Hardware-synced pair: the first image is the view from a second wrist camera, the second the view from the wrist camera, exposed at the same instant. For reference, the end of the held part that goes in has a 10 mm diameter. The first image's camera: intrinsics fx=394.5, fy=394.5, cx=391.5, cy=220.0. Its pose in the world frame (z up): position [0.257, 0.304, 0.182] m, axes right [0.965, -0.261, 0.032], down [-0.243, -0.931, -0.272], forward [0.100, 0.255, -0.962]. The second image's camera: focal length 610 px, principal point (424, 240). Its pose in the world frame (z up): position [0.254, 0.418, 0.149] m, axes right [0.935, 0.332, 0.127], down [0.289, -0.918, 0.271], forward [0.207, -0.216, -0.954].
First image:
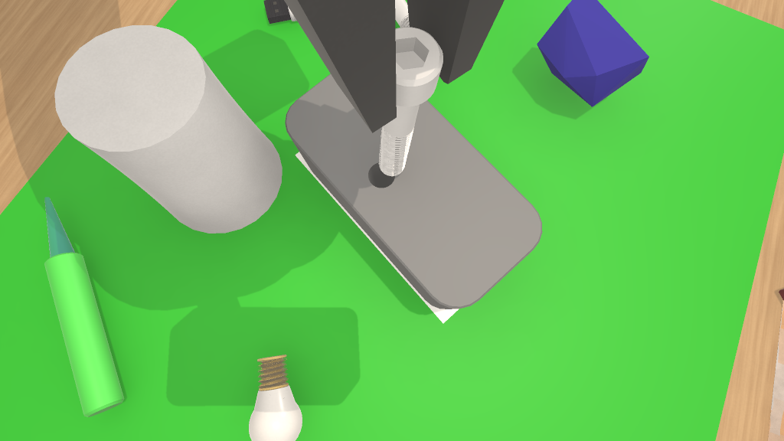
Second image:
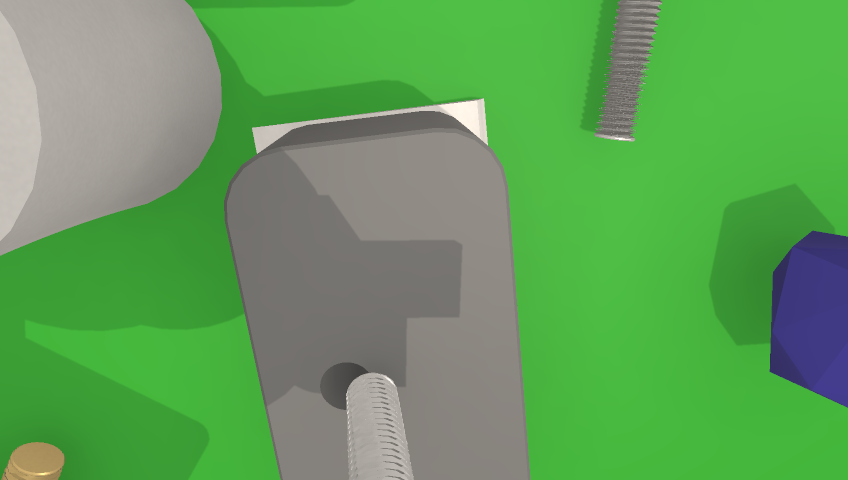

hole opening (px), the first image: (381, 175)
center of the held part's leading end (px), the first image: (391, 164)
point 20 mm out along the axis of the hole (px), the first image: (378, 154)
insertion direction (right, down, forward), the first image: [0.02, 0.23, 0.97]
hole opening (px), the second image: (347, 386)
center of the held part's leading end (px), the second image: (371, 394)
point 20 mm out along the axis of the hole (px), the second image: (339, 448)
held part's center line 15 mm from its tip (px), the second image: (377, 442)
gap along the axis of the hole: 3 mm
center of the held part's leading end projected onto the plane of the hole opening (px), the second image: (372, 385)
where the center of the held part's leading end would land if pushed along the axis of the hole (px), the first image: (391, 167)
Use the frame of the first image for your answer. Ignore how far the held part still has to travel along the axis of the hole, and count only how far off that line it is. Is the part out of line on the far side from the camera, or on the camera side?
On the far side from the camera, 2 mm.
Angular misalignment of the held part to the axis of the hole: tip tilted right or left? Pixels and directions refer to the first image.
left
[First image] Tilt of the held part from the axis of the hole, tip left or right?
left
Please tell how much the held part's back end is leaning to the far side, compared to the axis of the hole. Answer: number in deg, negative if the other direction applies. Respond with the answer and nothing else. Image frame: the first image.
1
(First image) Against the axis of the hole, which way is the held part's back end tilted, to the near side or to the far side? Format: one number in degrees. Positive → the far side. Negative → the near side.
1
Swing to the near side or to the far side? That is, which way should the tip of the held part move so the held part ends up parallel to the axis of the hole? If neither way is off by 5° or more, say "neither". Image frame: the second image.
neither
